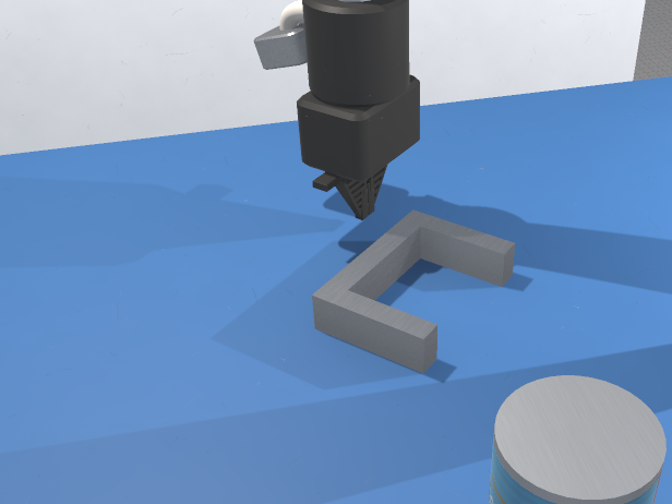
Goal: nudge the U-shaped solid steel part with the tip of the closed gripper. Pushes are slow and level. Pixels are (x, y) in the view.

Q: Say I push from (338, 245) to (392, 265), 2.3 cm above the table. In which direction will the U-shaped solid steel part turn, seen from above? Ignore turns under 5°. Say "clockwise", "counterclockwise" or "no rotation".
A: no rotation
